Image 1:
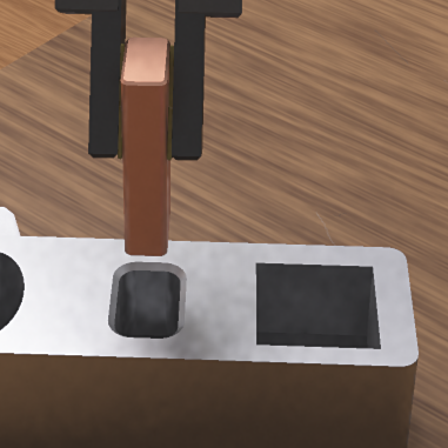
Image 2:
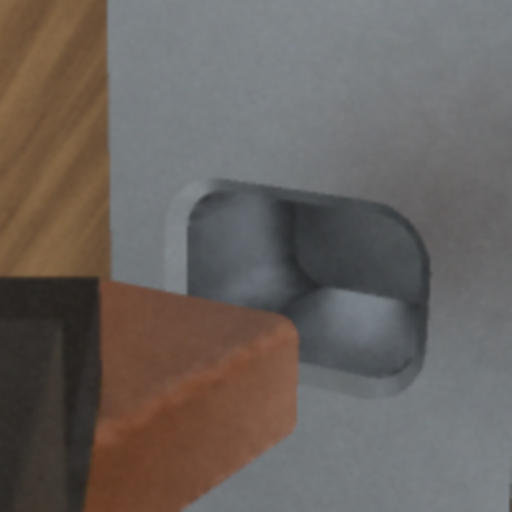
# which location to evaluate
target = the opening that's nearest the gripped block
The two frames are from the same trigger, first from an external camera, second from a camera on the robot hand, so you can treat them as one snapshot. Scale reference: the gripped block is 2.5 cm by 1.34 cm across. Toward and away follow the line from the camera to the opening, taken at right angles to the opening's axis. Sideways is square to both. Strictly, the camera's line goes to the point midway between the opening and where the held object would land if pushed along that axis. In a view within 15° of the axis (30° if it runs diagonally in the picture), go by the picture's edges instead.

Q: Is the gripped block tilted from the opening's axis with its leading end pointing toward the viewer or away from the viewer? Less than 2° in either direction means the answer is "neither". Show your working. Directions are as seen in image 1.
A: Leading end at [147, 231]
50 mm back along its center line: [146, 102]
If it were straight, that would be at [146, 101]
The difference has a component of 0.1 px toward the viewer
At about 1.93 px/mm, that's 0.1 / 1.93 = 0.1 mm
Its back end leans asin(0.1 / 50) = 0° that way
Answer: neither
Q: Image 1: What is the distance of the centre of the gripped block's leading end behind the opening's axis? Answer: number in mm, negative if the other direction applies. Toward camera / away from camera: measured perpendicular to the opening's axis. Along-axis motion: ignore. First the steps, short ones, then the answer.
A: Image 1: leading end at [147, 231], opening at [147, 299]
Image 2: leading end at [196, 355], opening at [289, 287]
Let g be the gap along the axis, d the offset away from image 1's camera, and s the offset to the right in image 1
s ≈ 0.2 mm
In image 1 it looks 21.0 mm out along the axis: 0.74 g + 0.67 d = 21.0
In image 2 it looks 11.9 mm out along the axis: 0.54 g - 0.72 d + 0.42 s = 11.9
Solving: g = 25.8 mm, d = 2.9 mm
Answer: 2.9
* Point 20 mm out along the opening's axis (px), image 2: [201, 334]
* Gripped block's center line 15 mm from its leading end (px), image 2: [112, 400]
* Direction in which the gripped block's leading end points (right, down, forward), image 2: [0.55, -0.27, 0.79]
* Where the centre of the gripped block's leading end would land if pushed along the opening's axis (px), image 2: [311, 291]
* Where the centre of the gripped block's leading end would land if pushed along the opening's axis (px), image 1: [148, 292]
